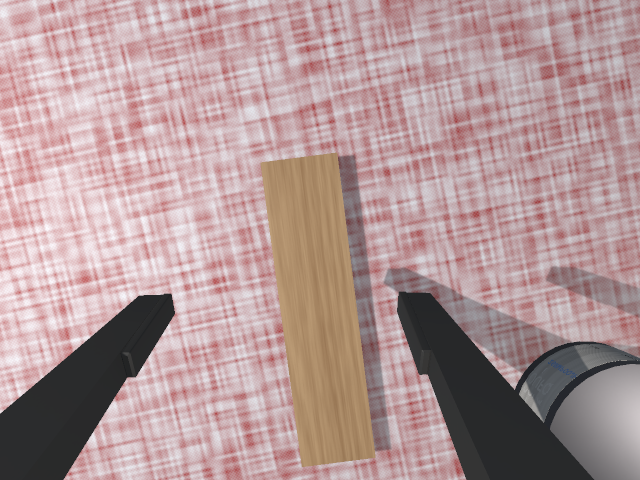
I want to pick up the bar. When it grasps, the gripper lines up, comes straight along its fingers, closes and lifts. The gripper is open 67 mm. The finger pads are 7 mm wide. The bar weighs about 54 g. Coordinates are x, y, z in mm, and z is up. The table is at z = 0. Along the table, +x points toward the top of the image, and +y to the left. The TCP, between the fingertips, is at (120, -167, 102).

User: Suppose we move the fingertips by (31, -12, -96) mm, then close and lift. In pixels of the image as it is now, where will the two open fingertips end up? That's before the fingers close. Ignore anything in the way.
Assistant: (262, 210) and (383, 209)

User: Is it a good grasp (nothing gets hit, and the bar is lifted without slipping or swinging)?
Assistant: Yes.

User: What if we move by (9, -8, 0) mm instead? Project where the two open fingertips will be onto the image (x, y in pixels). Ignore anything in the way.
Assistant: (201, 274) and (425, 272)

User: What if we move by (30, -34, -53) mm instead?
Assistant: (297, 209) and (449, 208)

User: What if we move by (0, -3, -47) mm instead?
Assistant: (222, 278) and (380, 277)

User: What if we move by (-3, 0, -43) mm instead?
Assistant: (214, 286) and (375, 285)

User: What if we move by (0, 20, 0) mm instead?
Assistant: (105, 303) and (329, 301)

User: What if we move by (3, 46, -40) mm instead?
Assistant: (98, 273) and (264, 272)

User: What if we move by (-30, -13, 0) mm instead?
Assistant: (217, 400) and (438, 397)

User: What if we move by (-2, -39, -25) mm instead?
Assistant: (306, 293) and (487, 291)
